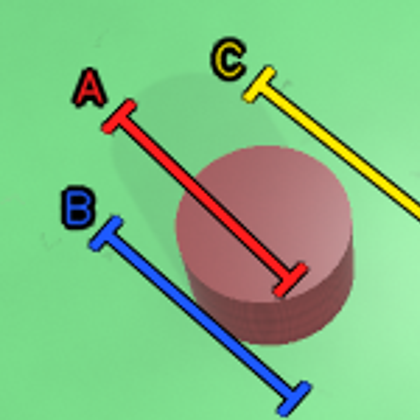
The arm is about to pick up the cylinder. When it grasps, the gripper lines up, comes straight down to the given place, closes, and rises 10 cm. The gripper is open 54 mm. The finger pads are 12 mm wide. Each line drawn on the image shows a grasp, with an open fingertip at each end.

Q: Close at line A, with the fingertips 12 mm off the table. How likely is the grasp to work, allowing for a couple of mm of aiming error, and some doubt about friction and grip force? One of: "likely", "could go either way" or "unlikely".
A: unlikely
